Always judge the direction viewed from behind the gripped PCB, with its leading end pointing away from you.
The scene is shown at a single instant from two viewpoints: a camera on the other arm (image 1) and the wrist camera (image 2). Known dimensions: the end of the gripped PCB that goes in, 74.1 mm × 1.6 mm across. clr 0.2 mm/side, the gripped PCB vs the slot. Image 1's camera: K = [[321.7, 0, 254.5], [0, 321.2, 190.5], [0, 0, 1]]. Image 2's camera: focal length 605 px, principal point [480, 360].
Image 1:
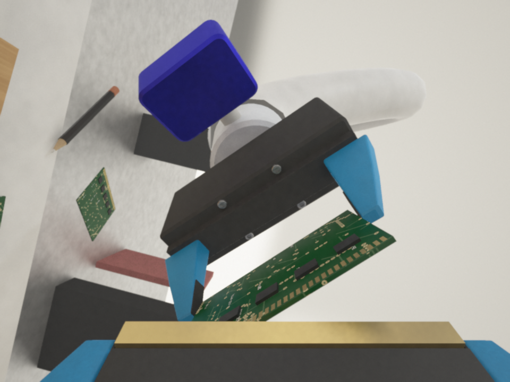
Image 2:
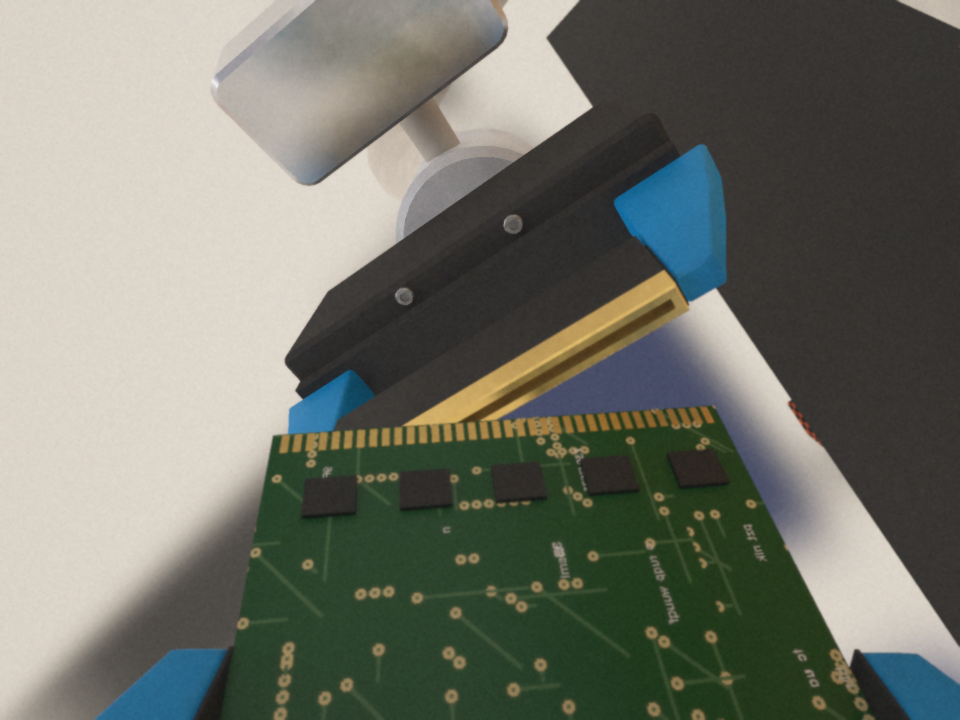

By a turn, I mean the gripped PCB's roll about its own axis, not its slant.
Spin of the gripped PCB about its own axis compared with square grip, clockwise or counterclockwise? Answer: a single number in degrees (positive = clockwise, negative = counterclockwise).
1
